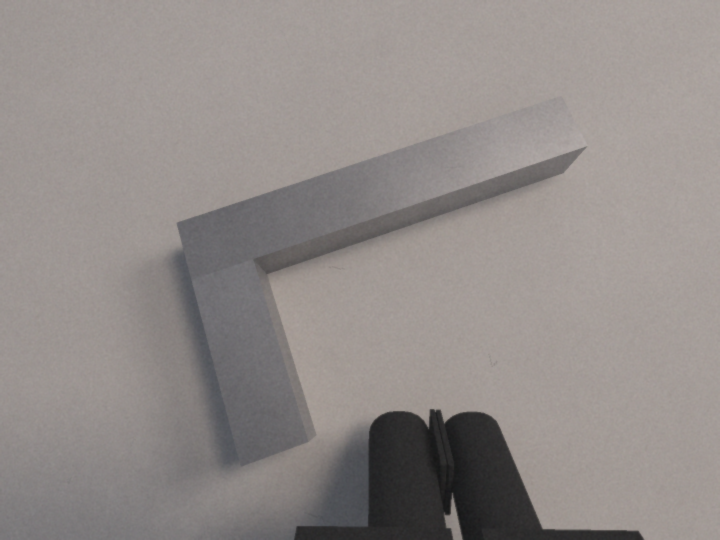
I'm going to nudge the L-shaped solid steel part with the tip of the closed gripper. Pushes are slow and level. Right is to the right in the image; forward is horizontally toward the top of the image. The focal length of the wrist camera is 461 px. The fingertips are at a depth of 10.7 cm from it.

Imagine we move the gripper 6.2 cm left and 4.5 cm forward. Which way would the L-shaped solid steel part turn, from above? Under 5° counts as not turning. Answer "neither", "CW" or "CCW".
CW
